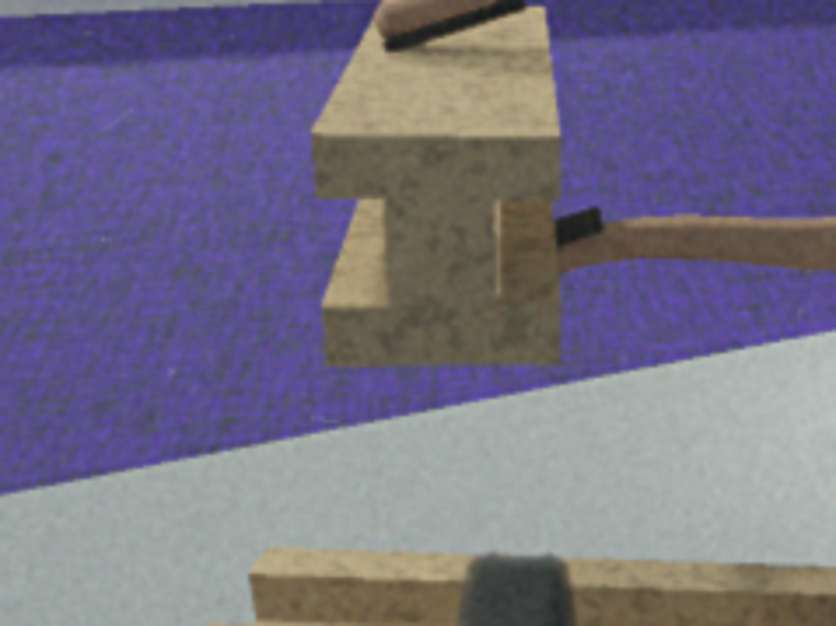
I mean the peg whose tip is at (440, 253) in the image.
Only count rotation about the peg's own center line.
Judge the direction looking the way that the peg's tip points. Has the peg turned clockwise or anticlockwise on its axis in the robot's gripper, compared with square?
anticlockwise
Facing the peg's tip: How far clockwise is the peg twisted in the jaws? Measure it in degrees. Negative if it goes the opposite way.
19
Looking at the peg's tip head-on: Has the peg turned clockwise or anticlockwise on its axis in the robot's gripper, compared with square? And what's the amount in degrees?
clockwise, 19 deg
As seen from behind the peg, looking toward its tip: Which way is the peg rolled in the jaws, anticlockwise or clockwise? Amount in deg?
anticlockwise, 19 deg
